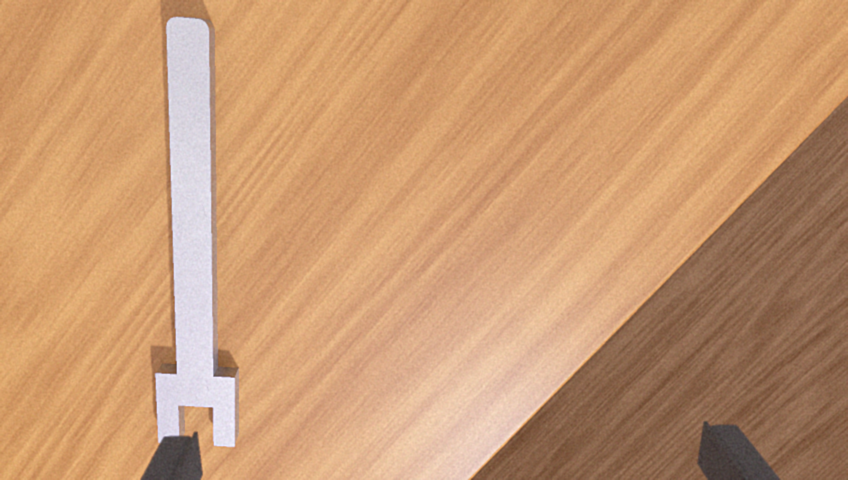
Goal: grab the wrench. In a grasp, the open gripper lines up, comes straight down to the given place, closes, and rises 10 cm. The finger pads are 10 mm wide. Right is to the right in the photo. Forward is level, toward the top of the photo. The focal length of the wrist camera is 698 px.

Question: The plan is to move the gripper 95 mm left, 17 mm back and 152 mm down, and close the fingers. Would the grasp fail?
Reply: No.

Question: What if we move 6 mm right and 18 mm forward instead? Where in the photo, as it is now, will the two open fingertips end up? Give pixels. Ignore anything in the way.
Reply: (224, 373) and (743, 364)

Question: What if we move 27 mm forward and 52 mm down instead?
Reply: (243, 240) and (632, 236)
